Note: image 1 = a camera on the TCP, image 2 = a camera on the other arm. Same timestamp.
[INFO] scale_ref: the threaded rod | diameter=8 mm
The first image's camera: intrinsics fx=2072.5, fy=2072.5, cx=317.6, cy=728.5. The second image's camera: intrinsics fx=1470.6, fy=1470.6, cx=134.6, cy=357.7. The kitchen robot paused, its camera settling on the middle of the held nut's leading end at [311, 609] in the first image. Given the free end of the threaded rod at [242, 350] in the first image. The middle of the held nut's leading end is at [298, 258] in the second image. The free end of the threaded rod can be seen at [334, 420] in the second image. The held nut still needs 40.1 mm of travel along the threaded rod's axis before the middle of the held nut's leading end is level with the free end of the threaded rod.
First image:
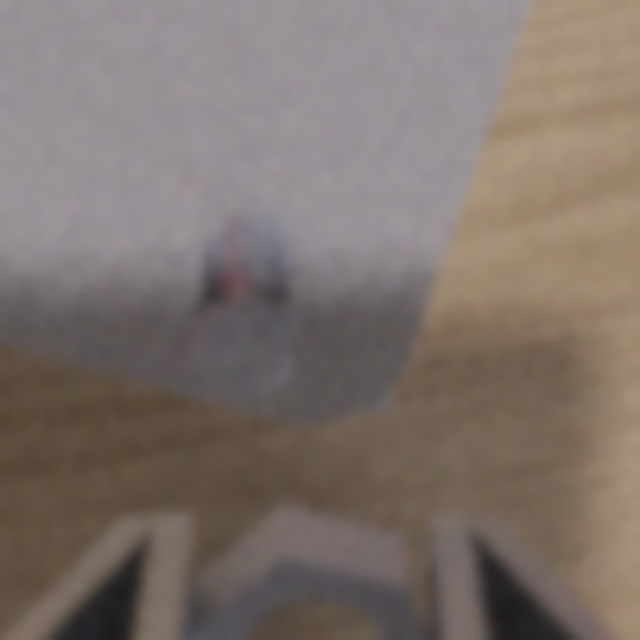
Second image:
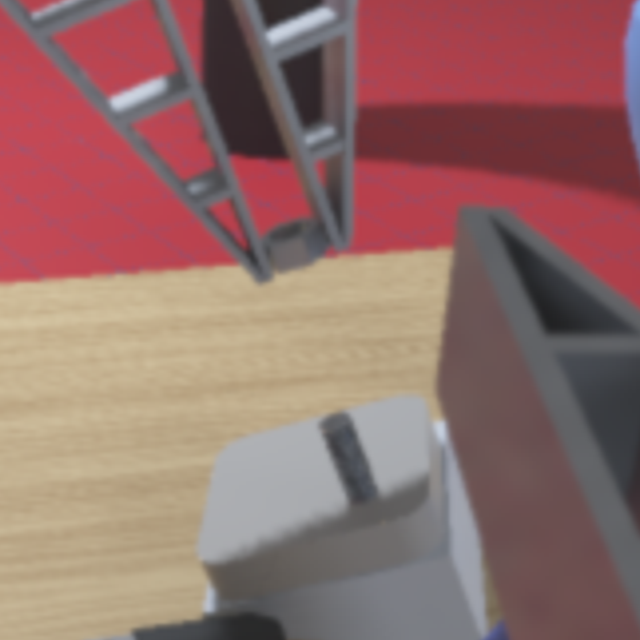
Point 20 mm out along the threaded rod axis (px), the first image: [233, 461]
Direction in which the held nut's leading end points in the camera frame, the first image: [-0.01, -0.53, 0.85]
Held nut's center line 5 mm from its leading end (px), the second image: [290, 238]
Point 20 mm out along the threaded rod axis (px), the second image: [305, 346]
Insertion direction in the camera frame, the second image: [0.37, 0.85, 0.38]
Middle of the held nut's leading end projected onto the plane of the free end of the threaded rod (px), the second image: [356, 411]
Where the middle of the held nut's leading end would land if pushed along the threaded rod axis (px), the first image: [313, 354]
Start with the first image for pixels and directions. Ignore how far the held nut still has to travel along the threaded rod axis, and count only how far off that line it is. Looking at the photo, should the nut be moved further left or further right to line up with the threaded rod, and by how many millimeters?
Further left, 5.4 mm
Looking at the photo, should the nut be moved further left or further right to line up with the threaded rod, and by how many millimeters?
Further left, 5.4 mm
